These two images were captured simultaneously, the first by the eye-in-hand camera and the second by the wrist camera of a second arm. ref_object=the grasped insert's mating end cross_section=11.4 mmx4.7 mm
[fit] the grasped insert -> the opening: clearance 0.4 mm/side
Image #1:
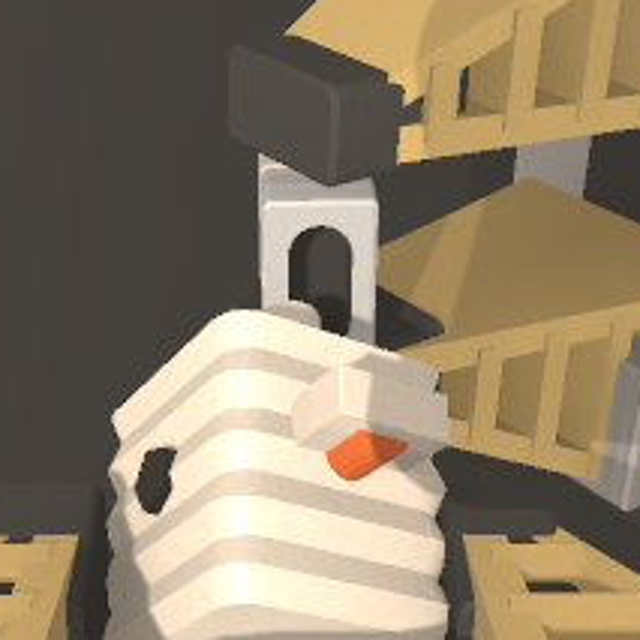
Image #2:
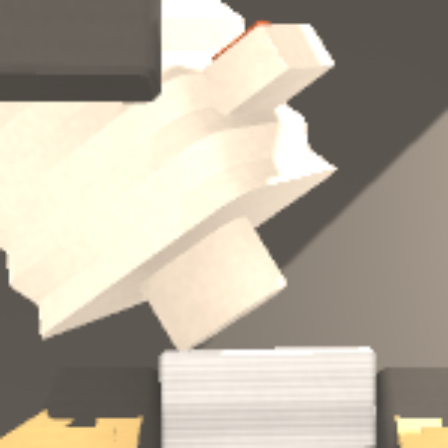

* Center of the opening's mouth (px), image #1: [319, 289]
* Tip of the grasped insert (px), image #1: [271, 331]
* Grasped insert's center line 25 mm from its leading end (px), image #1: [270, 610]
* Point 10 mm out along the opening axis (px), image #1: [327, 347]
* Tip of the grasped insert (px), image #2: [233, 319]
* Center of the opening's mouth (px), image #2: [266, 350]
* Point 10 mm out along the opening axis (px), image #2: [263, 224]
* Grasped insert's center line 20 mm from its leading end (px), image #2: [108, 114]
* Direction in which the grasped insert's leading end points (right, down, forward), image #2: [0.52, 0.85, -0.05]
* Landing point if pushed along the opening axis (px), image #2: [233, 352]
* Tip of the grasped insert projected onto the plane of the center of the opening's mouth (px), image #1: [270, 316]
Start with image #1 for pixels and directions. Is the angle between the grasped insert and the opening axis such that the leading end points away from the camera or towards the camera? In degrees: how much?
Towards, 30°
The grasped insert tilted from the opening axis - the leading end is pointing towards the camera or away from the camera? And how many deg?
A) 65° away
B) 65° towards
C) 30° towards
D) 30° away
C
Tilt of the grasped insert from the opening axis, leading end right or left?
Right
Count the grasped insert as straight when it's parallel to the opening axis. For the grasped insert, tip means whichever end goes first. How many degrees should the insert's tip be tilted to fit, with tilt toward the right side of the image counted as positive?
-4°
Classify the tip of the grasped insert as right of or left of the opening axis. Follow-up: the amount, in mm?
Left, 4.5 mm
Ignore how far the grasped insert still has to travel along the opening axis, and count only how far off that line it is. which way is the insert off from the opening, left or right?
left
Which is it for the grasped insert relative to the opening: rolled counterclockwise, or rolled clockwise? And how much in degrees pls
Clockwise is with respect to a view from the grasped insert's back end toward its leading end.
Clockwise, 31°
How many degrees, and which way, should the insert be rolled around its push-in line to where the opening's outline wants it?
31° counterclockwise.
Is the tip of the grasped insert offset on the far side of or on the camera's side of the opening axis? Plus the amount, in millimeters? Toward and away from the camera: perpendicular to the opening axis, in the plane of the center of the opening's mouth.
Far side, 2.2 mm
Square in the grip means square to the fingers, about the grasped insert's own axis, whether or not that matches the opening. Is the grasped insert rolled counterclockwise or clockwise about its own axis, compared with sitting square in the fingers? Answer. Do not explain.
Clockwise
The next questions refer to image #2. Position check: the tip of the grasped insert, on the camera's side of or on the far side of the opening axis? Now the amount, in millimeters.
Far side, 4.3 mm
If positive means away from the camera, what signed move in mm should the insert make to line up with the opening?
-4.3 mm
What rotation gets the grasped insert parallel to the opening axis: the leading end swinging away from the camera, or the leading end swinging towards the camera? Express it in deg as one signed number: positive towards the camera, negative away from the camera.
-1
